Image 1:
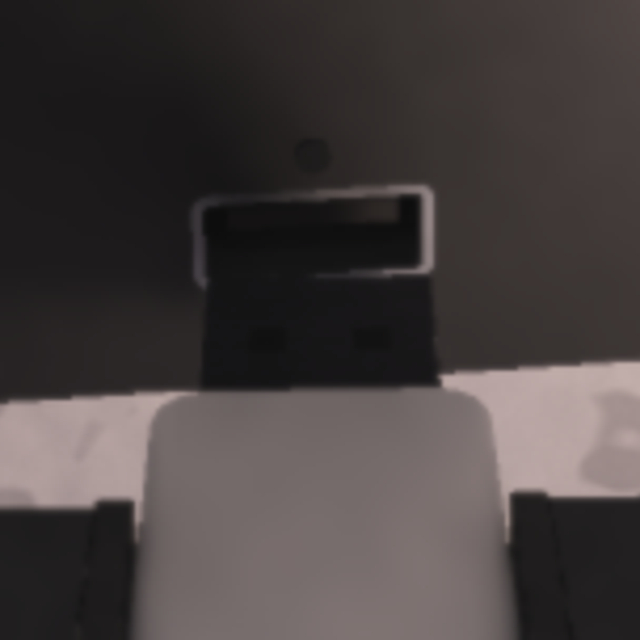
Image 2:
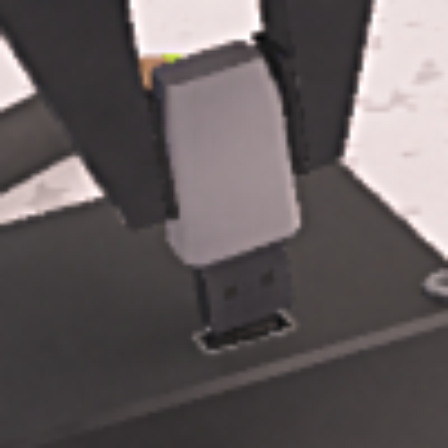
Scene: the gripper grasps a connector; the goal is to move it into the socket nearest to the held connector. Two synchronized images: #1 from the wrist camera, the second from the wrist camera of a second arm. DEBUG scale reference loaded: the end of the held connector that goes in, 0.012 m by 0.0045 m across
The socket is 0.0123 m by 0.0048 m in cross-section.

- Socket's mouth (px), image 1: [314, 236]
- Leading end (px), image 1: [319, 309]
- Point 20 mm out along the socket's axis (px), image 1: [348, 482]
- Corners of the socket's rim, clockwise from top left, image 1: [202, 205], [424, 192], [423, 267], [204, 281]
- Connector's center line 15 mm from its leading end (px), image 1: [322, 503]
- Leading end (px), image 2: [248, 314]
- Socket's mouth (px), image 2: [245, 331]
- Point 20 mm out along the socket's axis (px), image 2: [232, 200]
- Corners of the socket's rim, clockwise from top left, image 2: [196, 336], [279, 312], [293, 327], [210, 351]
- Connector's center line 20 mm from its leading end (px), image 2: [226, 184]
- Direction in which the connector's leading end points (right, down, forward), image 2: [0.10, 0.86, 0.50]
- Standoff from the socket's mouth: 3.8 mm
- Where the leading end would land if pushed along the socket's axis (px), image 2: [250, 338]
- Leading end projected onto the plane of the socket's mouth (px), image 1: [314, 268]
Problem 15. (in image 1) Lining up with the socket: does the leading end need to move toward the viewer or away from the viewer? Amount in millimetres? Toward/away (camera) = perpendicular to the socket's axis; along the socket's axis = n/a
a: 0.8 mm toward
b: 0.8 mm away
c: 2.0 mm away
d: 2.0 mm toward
d
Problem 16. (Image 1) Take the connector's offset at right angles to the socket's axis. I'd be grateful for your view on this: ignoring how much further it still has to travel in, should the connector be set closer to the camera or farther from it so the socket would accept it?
closer
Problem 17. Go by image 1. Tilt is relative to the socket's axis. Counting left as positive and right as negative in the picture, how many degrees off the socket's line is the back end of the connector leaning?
4°
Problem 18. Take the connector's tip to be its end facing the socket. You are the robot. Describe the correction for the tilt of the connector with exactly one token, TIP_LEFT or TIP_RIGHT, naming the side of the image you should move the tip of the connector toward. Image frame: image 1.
TIP_LEFT
